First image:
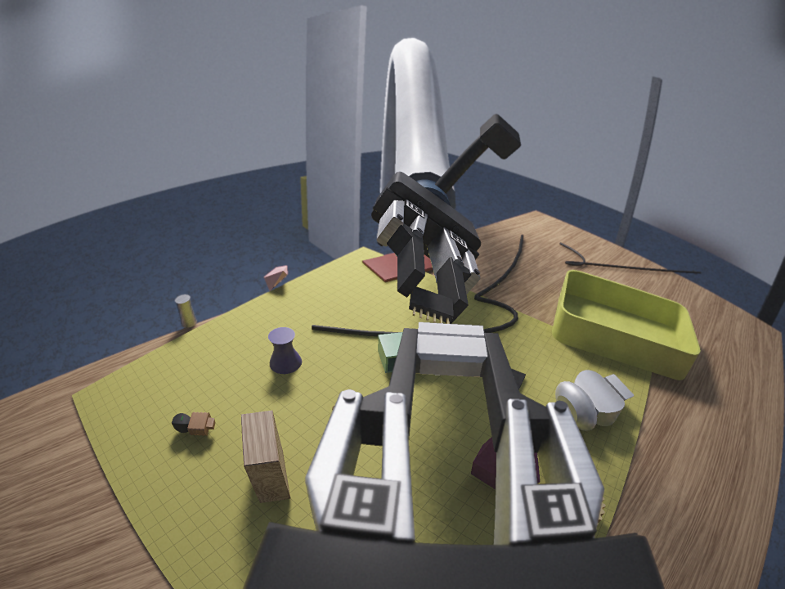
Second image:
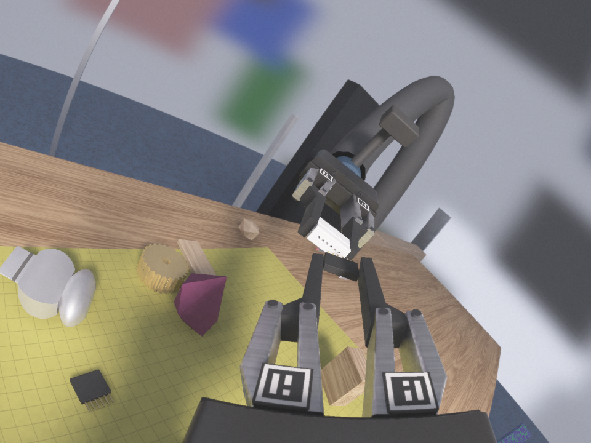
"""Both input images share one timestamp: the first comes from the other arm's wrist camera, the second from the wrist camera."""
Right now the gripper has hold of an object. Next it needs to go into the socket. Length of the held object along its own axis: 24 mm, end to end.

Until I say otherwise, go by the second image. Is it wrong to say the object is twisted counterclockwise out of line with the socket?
No

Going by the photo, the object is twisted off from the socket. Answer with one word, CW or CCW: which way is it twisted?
CCW

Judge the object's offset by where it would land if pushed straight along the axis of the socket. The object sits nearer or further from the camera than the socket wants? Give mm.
Further, 5 mm.

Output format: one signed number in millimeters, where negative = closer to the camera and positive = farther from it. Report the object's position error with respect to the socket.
5

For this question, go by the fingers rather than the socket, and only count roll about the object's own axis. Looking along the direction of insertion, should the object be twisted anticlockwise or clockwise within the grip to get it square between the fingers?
anticlockwise

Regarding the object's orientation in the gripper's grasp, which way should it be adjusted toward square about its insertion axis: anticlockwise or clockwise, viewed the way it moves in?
Anticlockwise

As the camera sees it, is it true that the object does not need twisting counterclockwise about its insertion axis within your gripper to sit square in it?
No

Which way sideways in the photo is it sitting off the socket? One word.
right

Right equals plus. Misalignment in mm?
8 mm

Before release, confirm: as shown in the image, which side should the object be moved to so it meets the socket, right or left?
Left
